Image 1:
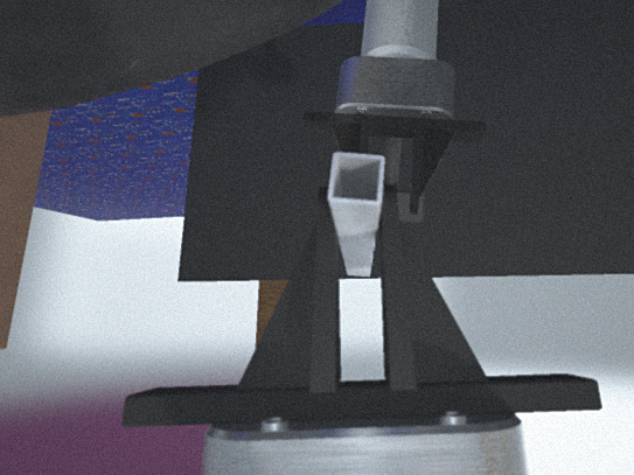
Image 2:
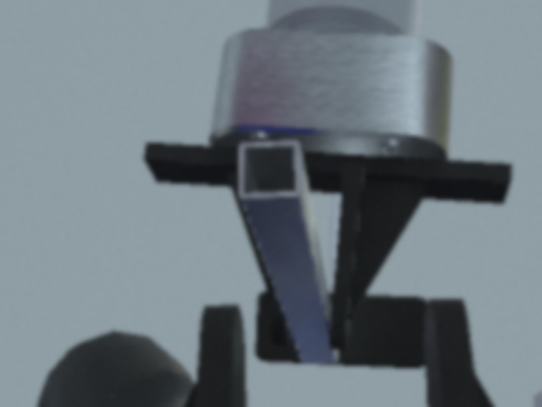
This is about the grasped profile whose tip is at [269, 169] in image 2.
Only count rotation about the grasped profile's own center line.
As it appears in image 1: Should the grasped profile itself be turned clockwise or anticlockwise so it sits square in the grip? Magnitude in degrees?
anticlockwise, 7°

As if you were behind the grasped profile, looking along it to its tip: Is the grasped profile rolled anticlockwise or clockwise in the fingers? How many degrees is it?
clockwise, 7°

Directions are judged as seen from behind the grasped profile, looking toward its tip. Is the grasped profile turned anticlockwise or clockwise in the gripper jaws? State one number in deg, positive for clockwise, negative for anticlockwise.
7
